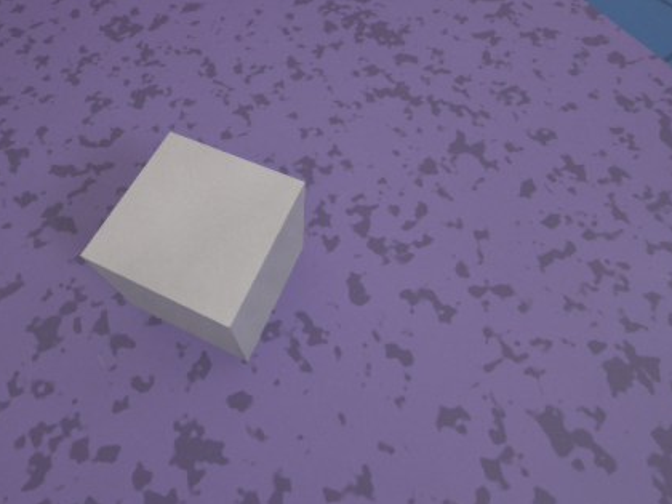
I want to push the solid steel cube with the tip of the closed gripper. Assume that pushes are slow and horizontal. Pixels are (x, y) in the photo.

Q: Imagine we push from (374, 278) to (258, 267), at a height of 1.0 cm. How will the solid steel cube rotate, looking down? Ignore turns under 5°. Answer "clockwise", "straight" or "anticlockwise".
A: straight

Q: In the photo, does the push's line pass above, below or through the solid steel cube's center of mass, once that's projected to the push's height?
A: Through it

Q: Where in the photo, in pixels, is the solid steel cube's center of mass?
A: (210, 250)

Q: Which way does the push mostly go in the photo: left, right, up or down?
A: left
